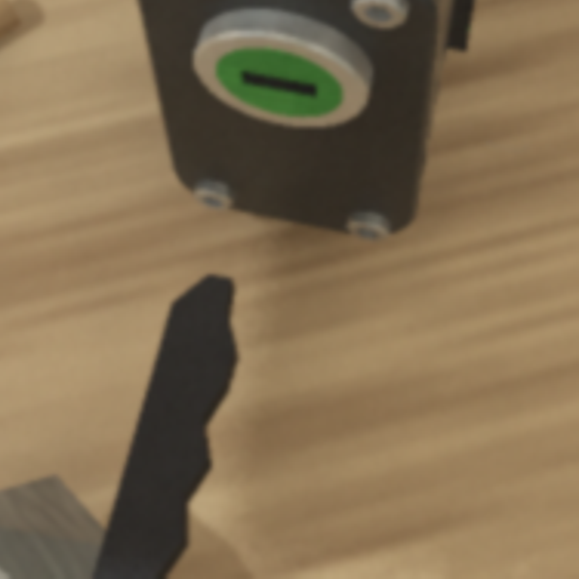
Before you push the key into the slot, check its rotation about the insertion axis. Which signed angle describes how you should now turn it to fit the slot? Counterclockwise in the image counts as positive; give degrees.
-8°
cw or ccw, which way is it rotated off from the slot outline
ccw
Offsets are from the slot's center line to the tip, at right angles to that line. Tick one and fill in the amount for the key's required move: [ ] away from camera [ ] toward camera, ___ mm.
Away from camera, 2.7 mm
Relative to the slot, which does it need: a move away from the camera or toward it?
away
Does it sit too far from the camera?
No.
